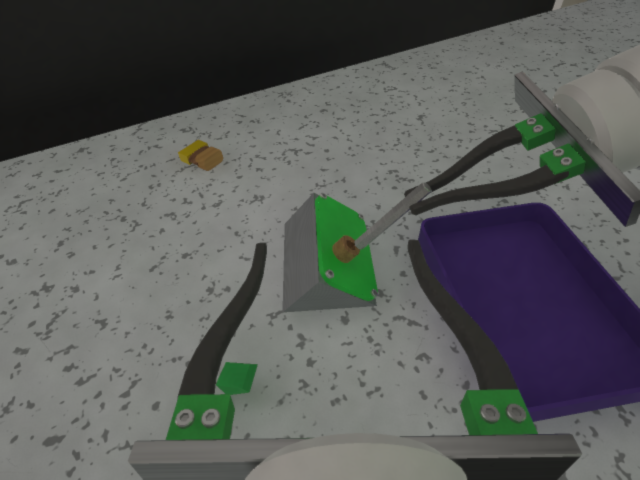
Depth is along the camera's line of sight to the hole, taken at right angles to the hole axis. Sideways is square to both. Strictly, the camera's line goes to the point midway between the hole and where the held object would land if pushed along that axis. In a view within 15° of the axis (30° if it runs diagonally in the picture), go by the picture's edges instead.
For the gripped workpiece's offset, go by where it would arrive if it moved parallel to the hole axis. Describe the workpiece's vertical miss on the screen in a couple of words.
Too far down

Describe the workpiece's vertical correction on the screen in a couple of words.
Move it up

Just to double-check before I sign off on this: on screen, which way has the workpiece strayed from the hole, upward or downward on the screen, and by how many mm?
Downward, 4 mm
